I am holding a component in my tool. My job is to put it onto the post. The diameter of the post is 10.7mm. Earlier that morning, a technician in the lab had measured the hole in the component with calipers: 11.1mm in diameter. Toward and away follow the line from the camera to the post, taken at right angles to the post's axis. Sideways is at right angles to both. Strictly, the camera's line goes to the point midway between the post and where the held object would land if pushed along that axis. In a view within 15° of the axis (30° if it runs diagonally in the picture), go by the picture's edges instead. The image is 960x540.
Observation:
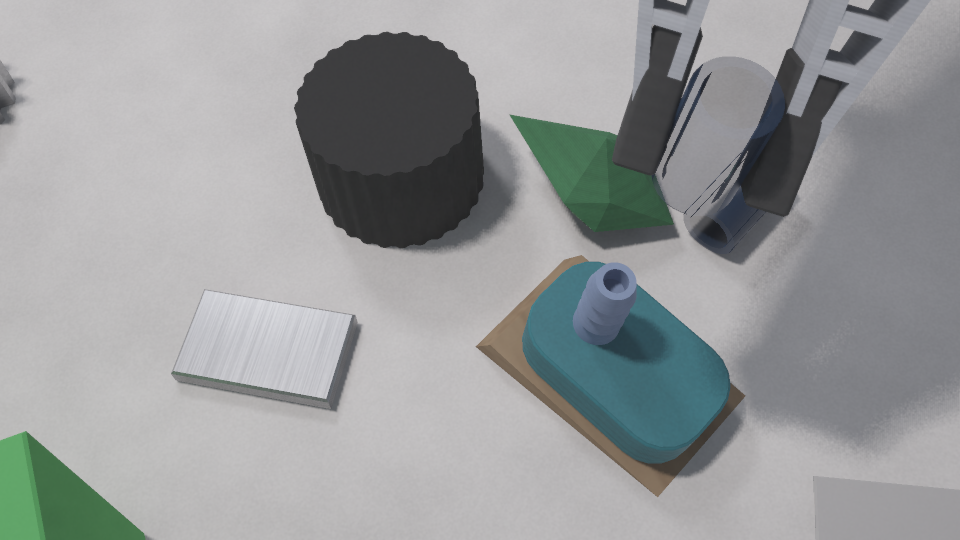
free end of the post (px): [616, 281]
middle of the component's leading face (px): [693, 178]
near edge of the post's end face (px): [607, 297]
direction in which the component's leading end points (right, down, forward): [-0.07, 0.40, 0.91]
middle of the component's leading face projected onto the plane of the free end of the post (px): [649, 262]
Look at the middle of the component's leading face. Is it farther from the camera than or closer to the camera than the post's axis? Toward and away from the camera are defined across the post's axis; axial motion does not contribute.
farther
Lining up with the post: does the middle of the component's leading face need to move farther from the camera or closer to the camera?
closer
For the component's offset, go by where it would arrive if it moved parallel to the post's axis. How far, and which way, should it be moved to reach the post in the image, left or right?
4 mm left
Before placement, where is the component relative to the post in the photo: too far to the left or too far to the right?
It's too far to the right.
